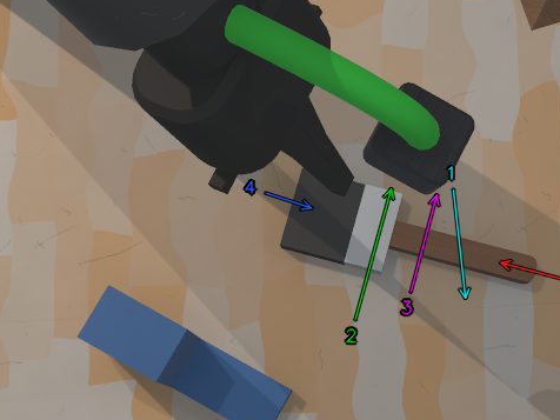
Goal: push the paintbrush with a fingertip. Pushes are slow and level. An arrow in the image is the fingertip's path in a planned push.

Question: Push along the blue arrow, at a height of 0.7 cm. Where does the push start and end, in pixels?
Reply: From (265, 193) to (311, 207)

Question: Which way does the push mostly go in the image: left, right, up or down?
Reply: right

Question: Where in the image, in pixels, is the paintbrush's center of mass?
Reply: (384, 232)

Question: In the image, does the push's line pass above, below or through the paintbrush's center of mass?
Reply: Through it

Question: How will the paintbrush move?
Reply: It slides along with almost no turn.
